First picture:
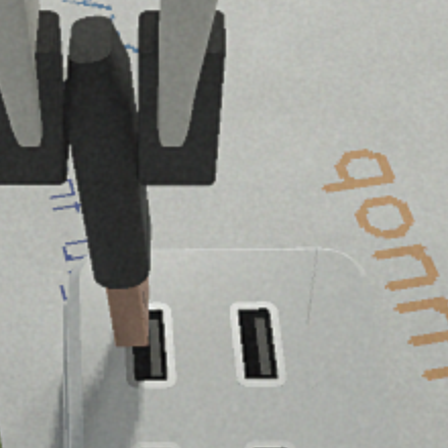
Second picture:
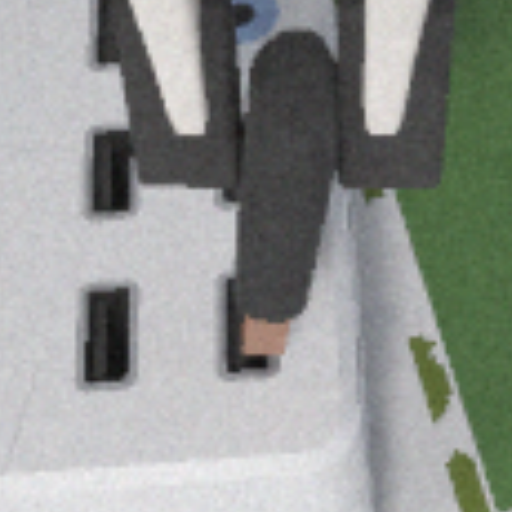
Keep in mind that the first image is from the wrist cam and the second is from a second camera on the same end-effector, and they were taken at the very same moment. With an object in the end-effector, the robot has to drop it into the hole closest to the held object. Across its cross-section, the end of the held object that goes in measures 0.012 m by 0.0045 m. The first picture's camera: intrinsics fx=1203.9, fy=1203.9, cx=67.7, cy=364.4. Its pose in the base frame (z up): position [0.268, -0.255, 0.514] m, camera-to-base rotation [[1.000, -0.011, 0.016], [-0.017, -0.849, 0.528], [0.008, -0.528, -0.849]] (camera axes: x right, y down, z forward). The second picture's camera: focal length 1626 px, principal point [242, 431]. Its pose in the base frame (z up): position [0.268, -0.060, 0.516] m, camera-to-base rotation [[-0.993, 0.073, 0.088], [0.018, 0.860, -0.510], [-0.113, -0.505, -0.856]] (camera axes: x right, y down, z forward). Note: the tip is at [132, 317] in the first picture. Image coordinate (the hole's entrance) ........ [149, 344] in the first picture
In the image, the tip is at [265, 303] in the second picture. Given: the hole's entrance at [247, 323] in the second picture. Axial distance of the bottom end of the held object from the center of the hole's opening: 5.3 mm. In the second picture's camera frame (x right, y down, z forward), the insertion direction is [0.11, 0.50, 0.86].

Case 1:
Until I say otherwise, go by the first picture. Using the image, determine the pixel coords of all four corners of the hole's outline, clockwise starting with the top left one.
[130, 309], [163, 309], [168, 381], [134, 381]
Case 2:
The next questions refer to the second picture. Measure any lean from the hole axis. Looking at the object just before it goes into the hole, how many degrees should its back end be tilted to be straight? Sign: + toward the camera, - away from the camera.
-13°
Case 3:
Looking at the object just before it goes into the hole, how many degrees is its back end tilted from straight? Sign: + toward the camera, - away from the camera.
+13°
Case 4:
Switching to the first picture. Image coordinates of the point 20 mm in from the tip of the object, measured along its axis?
[116, 206]
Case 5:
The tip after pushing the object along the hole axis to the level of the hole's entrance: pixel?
[130, 337]
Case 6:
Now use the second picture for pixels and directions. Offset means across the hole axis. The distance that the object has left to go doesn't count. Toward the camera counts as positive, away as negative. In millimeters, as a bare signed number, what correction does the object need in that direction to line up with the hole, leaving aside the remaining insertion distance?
-1.5
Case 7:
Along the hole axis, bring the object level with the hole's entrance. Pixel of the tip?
[270, 331]
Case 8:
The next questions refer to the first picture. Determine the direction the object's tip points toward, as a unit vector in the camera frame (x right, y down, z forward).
[0.15, 0.68, 0.72]
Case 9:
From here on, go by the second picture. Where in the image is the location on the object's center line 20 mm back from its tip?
[277, 218]
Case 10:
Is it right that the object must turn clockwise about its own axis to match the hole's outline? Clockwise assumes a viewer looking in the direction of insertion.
No
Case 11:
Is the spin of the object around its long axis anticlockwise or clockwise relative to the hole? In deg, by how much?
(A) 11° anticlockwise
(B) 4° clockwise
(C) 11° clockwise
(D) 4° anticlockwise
B
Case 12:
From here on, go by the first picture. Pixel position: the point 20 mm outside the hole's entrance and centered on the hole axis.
[159, 261]
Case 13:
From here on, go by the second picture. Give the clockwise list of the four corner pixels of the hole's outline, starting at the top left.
[224, 279], [267, 276], [270, 369], [226, 372]
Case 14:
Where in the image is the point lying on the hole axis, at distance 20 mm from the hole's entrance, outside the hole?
[225, 210]
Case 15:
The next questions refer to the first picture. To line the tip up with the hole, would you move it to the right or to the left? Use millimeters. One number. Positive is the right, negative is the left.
2.7
